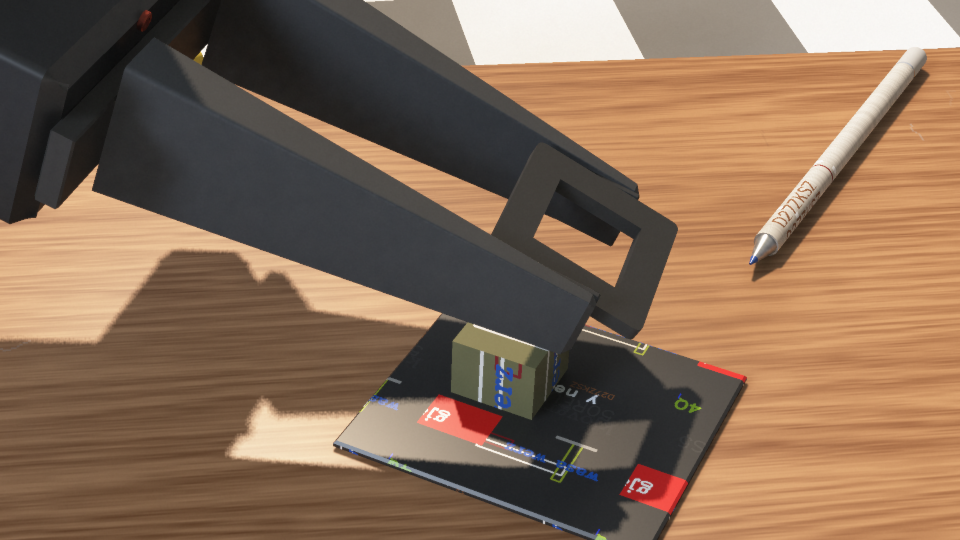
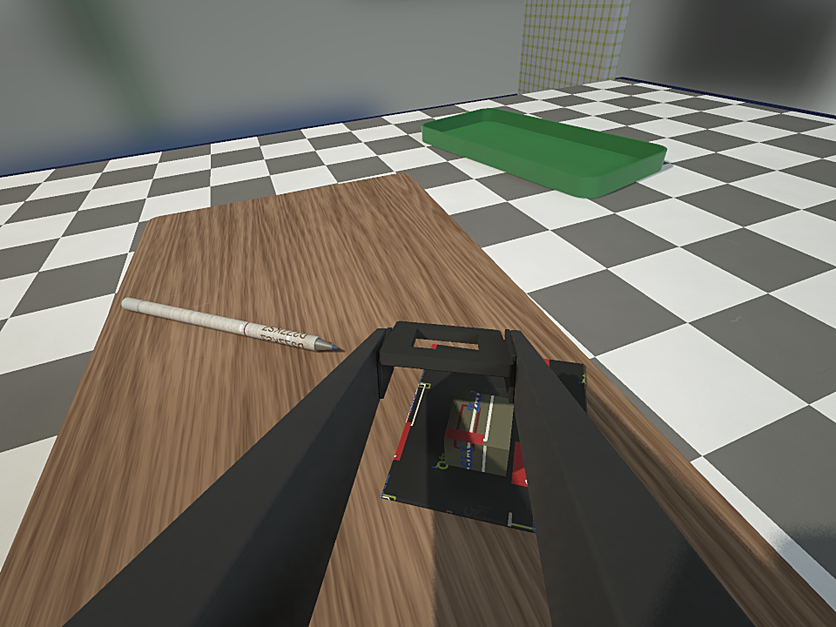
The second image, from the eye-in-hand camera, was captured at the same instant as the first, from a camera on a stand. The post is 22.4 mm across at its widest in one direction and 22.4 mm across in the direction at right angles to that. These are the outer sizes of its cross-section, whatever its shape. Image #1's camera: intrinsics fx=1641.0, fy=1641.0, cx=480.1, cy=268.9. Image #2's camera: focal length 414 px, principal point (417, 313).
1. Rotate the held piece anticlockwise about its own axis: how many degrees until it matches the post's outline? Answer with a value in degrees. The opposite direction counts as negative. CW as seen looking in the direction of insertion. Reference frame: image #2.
-9
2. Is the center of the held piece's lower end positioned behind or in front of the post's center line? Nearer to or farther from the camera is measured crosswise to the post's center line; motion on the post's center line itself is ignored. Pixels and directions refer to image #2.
behind
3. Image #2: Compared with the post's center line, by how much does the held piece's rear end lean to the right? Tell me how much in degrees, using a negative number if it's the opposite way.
+5
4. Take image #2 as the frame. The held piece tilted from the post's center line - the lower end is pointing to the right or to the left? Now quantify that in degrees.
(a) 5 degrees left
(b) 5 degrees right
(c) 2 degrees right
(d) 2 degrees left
a
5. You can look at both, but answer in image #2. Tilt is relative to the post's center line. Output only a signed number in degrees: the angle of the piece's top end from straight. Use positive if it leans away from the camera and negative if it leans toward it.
26
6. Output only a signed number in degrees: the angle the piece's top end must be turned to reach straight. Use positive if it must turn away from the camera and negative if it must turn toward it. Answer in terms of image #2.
-26
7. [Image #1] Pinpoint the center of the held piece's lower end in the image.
(580, 243)
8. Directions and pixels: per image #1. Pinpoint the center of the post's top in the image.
(512, 329)
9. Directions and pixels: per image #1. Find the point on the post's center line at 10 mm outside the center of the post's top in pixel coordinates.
(514, 297)
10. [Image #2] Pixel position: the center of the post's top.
(480, 417)
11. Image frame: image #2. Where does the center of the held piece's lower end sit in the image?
(446, 351)
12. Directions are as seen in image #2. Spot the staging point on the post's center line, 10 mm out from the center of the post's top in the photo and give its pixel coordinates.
(481, 399)
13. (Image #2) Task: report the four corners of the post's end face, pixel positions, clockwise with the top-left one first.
(455, 389), (514, 399), (509, 450), (443, 437)
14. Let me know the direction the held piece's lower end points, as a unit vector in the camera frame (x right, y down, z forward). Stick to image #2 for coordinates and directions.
[-0.07, 0.97, 0.22]
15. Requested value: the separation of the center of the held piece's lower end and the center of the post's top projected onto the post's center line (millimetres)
21 mm
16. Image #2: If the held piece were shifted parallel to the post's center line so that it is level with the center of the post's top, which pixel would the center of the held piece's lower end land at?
(447, 389)
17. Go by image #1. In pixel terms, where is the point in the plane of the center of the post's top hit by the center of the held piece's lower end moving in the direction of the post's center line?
(574, 310)
